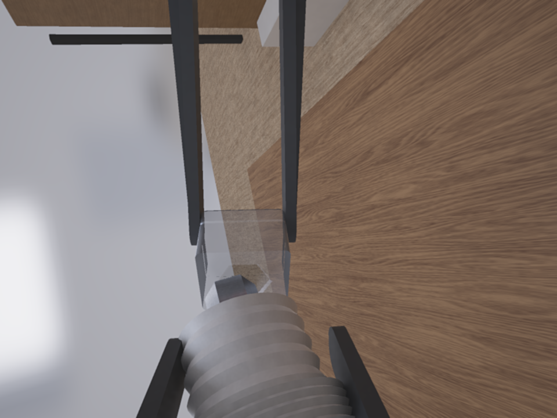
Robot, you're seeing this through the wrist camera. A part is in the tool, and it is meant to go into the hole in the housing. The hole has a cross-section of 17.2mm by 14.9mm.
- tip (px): (230, 290)
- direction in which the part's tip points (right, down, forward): [-0.32, -0.66, 0.68]
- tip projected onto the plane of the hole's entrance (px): (230, 279)
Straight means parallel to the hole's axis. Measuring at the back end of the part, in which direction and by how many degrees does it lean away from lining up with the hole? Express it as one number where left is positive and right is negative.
-15°
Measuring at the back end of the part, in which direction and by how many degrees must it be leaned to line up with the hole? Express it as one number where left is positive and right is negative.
+15°
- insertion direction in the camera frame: [-0.08, -0.59, 0.81]
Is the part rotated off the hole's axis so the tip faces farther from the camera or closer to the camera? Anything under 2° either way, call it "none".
closer
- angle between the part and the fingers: 33°
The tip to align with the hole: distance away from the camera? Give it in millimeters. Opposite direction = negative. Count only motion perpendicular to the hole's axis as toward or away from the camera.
1.3
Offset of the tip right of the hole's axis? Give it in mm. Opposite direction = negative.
-4.7
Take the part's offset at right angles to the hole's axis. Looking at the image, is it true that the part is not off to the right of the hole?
Yes
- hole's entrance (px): (244, 282)
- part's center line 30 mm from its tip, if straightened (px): (226, 379)
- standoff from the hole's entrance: 4.7 mm
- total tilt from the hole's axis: 16°
